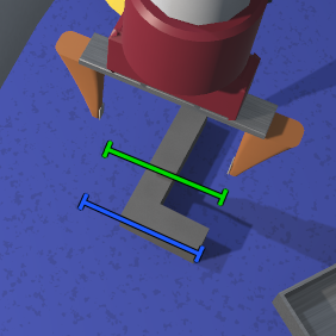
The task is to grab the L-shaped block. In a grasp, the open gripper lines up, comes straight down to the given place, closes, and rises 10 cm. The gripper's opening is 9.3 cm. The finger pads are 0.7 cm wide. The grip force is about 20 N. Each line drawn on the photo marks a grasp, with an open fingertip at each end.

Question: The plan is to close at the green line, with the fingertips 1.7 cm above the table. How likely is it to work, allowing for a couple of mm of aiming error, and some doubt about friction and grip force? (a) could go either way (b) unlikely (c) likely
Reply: c
